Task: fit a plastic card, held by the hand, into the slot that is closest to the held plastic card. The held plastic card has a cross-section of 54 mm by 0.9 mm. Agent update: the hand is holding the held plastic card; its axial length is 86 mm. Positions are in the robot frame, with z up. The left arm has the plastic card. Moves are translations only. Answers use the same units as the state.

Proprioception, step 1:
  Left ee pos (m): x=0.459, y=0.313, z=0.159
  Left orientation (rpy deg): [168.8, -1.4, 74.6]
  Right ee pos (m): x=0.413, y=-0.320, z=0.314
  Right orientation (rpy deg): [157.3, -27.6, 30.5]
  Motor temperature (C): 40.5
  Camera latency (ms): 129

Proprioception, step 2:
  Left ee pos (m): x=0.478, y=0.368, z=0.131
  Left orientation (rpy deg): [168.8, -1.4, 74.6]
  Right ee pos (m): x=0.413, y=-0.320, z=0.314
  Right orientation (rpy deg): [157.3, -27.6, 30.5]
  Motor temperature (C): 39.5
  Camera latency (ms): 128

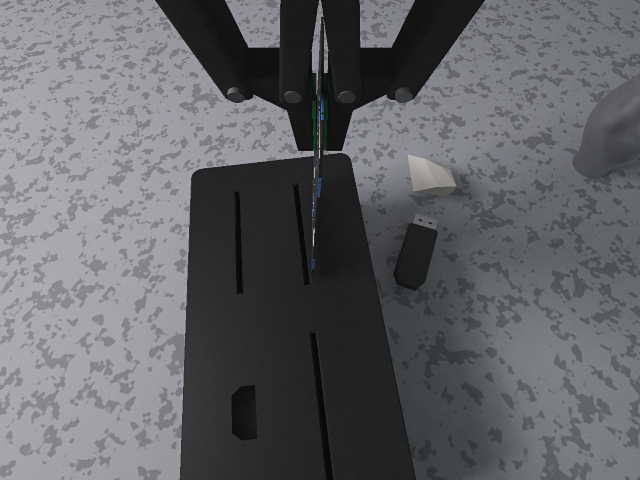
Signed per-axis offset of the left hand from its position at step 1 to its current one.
x=0.019, y=0.055, z=-0.028
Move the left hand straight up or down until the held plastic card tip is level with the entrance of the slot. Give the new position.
x=0.478, y=0.368, z=0.129
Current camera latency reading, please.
128 ms
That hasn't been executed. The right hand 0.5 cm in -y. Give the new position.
x=0.413, y=-0.325, z=0.314
